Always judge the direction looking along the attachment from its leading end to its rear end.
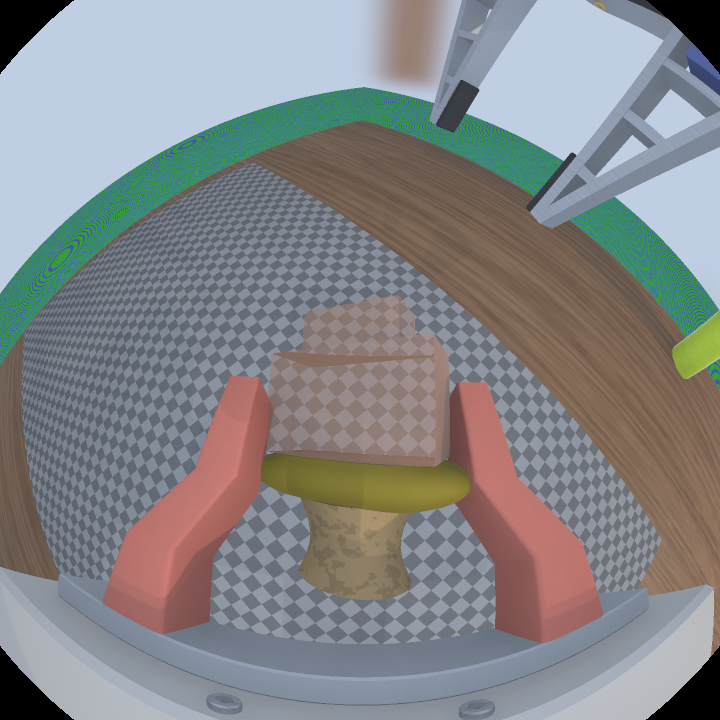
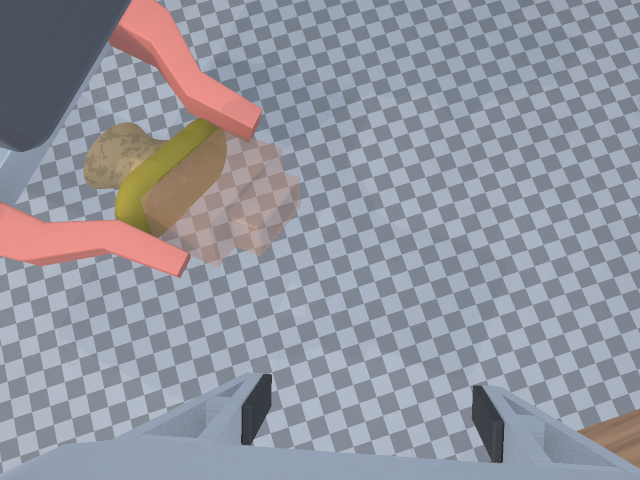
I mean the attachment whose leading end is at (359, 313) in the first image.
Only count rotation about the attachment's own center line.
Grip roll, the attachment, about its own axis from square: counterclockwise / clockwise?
clockwise
